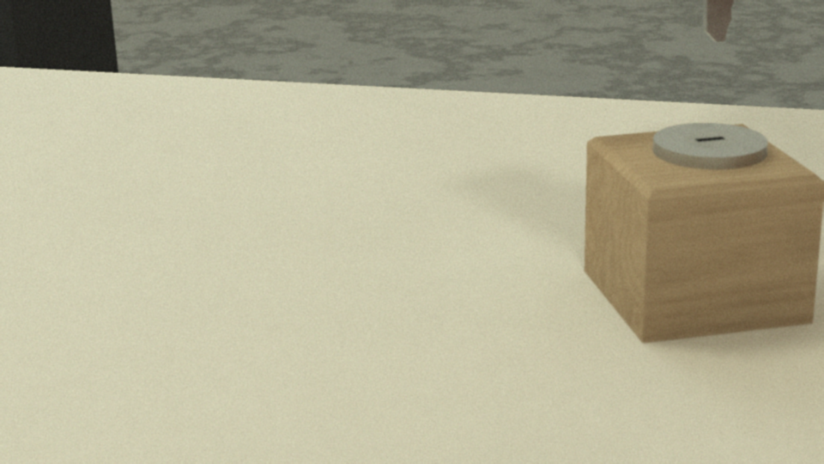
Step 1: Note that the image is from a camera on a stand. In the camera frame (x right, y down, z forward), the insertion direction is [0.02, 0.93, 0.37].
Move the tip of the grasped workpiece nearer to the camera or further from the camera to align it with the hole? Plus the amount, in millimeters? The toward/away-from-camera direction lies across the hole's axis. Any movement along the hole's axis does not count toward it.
nearer, 0.4 mm

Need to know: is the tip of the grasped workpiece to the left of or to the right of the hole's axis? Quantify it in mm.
right, 0.9 mm

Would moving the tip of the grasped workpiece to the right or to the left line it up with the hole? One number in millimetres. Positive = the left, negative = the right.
0.9

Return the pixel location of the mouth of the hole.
[710, 139]

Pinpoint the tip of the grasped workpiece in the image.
[719, 40]

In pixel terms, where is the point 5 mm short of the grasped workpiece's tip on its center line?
[719, 21]

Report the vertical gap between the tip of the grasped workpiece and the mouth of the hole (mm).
26.8 mm

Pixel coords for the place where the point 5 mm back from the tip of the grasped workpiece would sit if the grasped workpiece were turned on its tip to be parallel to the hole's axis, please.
[720, 21]

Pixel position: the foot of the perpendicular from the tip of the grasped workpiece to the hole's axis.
[715, 41]

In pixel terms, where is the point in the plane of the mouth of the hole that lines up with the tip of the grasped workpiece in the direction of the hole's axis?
[713, 139]
